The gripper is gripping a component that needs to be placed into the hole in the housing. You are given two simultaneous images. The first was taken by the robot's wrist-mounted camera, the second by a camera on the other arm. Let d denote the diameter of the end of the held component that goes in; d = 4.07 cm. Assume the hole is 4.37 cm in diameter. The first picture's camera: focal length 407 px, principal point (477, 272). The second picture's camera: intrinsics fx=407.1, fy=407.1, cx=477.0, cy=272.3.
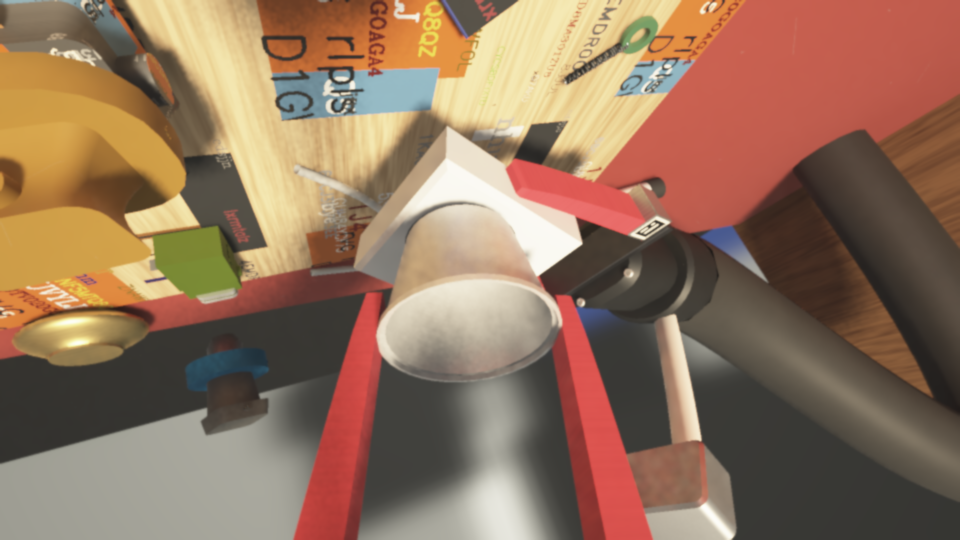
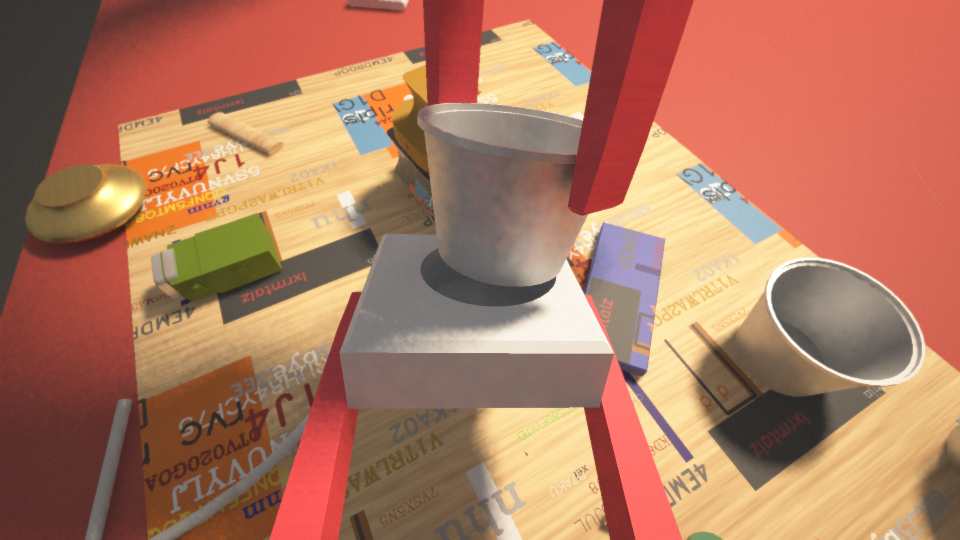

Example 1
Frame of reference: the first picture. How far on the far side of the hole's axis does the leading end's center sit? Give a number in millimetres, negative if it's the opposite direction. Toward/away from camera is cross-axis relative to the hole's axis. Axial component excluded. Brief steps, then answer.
The first picture: leading end at (460, 247), hole at (461, 247)
The second picture: leading end at (500, 251), hole at (488, 268)
Let g be the gap along the axis, d the offset away from the first picture's camera, and s the offset to the right in the first picture
s ≈ -0.2 mm
In the first picture it looks -0.2 mm out along the axis: 0.73 g + 0.68 d = -0.2
In the second picture it looks 5.7 mm out along the axis: 0.88 g - 0.33 d - 0.35 s = 5.7
Solving: g = 4.5 mm, d = -5.1 mm
Final answer: -5.1
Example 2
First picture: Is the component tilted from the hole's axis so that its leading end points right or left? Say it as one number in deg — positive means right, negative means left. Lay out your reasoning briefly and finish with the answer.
Leading end at (460, 247)
30 mm back along its center line: (467, 312)
If it were straight, that would be at (461, 314)
The difference has a component of 6.5 px right
At about 3.07 px/mm, that's 6.5 / 3.07 = 2.1 mm
Its rear end leans asin(2.1 / 30) = 4° that way, so its leading end points left
Final answer: -4
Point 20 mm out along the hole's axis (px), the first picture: (461, 288)
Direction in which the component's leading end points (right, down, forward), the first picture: [-0.10, -0.75, 0.66]
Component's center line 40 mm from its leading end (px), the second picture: (522, 124)
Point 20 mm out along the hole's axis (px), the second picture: (492, 210)
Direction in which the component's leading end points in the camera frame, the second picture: [-0.12, 0.85, 0.52]
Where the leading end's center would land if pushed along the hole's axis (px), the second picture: (499, 263)
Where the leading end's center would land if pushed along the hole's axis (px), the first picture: (460, 238)
